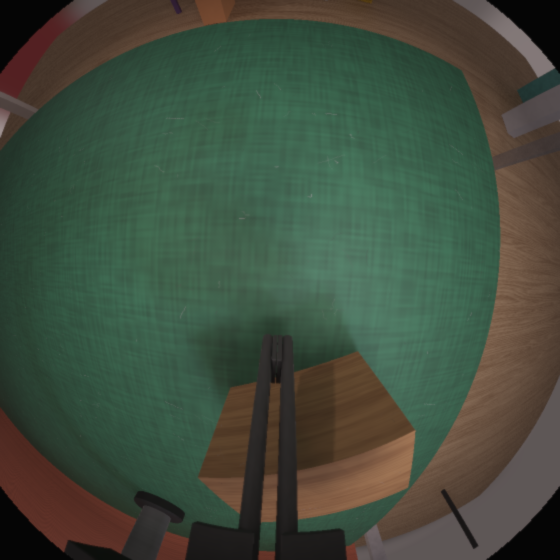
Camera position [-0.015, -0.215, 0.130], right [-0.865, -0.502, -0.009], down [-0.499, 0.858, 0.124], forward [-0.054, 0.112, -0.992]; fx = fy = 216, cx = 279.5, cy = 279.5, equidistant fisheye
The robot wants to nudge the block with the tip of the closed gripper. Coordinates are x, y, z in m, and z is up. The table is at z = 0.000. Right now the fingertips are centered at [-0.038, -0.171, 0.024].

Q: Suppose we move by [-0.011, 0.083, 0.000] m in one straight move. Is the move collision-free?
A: No

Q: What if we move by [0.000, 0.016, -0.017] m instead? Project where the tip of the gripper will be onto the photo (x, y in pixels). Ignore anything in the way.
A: [264, 355]

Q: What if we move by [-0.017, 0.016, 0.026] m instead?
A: [291, 410]
